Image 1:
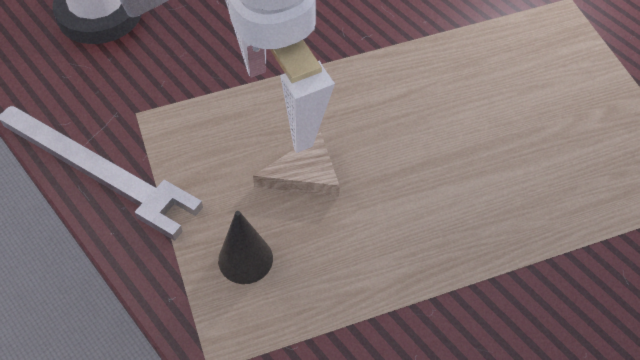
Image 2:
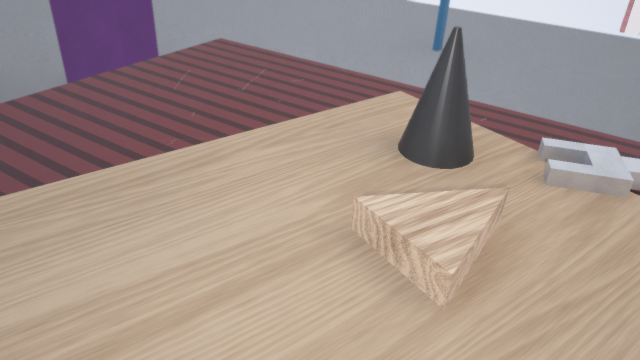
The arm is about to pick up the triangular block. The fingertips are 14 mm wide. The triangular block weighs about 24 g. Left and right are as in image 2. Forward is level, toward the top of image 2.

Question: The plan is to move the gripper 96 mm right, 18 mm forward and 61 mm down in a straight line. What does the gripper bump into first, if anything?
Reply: Nothing
